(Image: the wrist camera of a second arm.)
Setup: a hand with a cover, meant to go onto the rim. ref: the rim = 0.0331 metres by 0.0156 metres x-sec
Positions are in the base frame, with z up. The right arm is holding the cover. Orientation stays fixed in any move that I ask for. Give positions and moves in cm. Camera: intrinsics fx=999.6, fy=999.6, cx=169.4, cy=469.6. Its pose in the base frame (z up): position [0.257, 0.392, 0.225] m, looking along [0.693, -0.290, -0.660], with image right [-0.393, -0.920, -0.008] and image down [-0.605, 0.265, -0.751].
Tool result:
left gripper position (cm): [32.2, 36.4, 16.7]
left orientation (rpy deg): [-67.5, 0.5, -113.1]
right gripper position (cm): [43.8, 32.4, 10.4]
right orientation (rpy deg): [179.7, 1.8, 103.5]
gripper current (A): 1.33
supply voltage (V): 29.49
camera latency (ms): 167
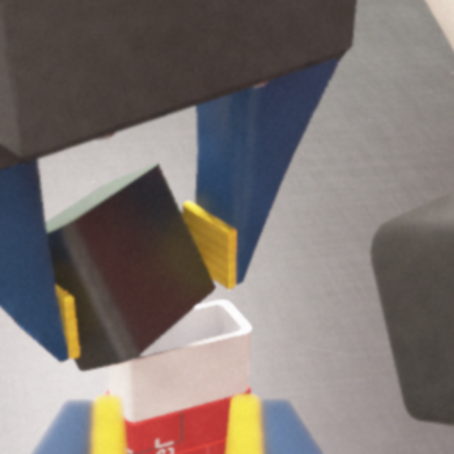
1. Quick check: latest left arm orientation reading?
[-67.5, 0.5, -113.1]

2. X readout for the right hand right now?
43.8 cm

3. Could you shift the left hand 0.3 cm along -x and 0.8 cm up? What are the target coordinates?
[31.9, 36.4, 17.5]

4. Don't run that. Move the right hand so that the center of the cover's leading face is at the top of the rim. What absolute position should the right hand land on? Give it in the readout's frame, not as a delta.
[44.6, 31.3, 9.6]
